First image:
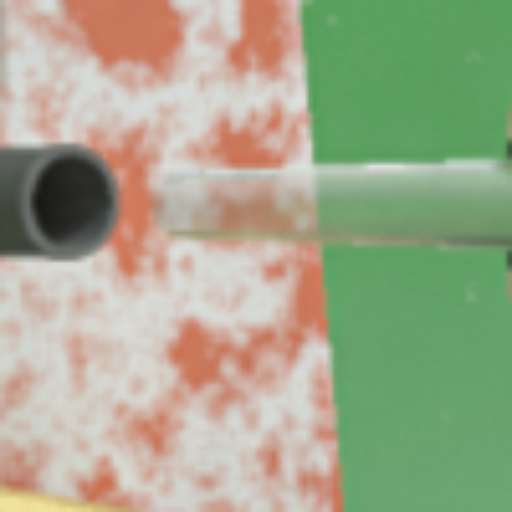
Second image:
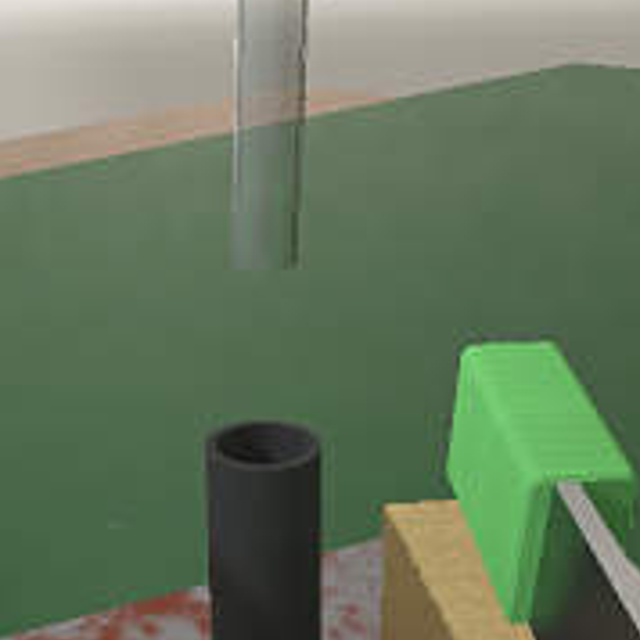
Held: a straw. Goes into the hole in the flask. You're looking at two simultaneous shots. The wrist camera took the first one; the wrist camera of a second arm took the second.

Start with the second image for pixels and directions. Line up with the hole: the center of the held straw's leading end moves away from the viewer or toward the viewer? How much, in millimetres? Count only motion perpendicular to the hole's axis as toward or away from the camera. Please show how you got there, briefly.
The second image: leading end at [264, 259], hole at [262, 443]
The first image: leading end at [180, 205], hole at [72, 202]
Let g be the gap along the axis, d the offset away from the second image's camera, and s the offset to the right in the second image
s ≈ 0.7 mm
In the second image it looks 23.7 mm out along the axis: 0.9 g + 0.43 d = 23.7
In the first image it looks 13.5 mm out along the axis: 0.54 g + 0.79 d - 0.31 s = 13.5
Solving: g = 26.8 mm, d = -0.9 mm
Answer: 0.9 mm away
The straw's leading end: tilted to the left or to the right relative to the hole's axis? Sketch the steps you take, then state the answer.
Leading end at [264, 259]
30 mm back along its center line: [272, 29]
If it were straight, that would be at [260, 24]
The difference has a component of 11.7 px to the right
At about 8.33 px/mm, that's 11.7 / 8.33 = 1.4 mm
Its rear end leans asin(1.4 / 30) = 3° that way, so its leading end points to the left
Answer: Left
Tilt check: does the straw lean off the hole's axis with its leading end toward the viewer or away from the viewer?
Away
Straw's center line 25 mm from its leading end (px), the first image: [284, 204]
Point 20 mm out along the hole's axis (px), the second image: [259, 305]
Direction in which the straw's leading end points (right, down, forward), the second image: [0.02, 0.91, 0.41]
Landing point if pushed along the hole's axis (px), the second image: [267, 445]
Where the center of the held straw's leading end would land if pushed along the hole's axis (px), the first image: [67, 205]
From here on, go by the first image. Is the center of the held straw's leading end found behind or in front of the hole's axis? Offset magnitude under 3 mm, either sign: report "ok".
ok
